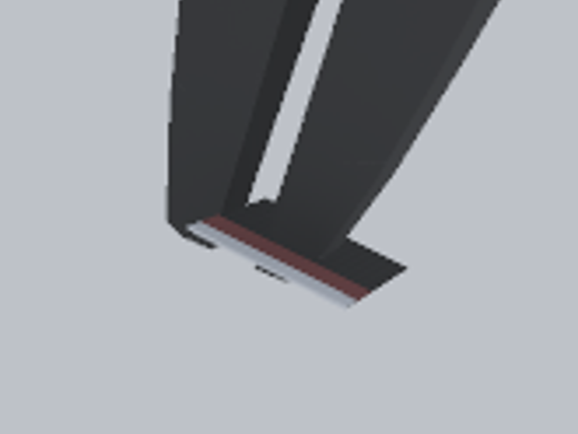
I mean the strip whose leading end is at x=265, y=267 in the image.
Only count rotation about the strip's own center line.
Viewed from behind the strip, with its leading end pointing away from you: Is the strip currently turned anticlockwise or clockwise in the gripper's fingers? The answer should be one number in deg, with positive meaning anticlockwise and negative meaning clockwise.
3
